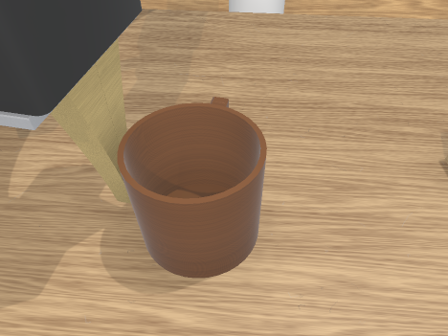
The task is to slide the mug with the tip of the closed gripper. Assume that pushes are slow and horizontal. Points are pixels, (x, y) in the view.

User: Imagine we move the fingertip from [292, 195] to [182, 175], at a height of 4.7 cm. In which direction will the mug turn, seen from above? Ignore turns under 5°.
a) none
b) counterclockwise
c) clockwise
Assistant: a
